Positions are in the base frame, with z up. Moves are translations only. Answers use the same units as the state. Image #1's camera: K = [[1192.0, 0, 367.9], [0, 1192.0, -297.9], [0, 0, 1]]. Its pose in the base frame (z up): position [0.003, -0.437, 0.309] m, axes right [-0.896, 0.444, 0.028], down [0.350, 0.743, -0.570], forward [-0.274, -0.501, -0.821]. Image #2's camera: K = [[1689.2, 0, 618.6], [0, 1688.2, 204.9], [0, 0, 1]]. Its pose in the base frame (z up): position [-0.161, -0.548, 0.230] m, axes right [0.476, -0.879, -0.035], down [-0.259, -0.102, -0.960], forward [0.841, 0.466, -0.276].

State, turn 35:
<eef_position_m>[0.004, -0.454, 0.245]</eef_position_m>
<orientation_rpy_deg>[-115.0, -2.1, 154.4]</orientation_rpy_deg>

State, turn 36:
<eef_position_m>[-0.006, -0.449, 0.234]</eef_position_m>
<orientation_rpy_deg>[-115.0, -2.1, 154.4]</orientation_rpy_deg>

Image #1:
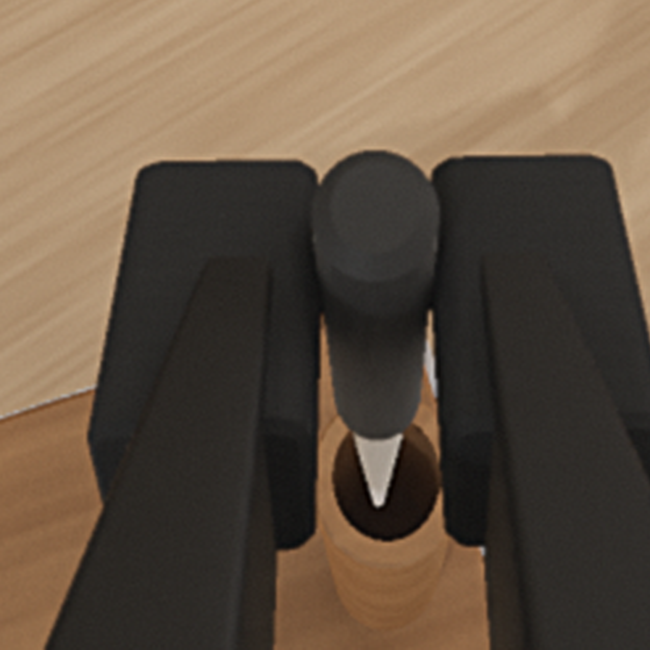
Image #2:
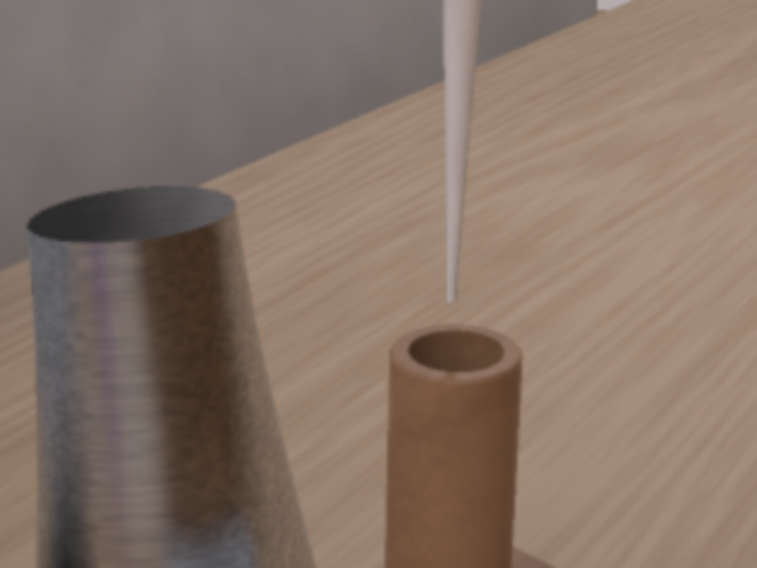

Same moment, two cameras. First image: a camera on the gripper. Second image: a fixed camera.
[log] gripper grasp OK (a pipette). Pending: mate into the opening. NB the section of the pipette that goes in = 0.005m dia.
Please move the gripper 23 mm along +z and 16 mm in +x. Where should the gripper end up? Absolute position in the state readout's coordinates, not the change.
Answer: [0.010, -0.449, 0.257]
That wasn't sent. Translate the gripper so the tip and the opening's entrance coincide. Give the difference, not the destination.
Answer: [-0.002, -0.002, -0.006]
